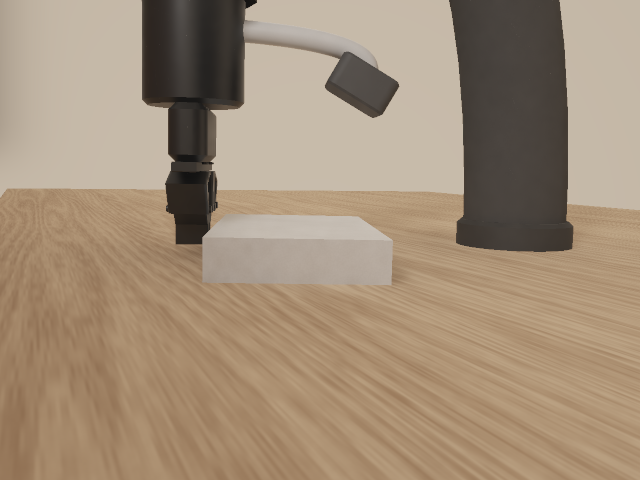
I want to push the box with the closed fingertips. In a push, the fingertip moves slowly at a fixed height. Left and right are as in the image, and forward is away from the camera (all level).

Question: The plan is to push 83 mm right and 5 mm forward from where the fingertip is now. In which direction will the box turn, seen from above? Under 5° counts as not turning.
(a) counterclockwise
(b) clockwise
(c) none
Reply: b
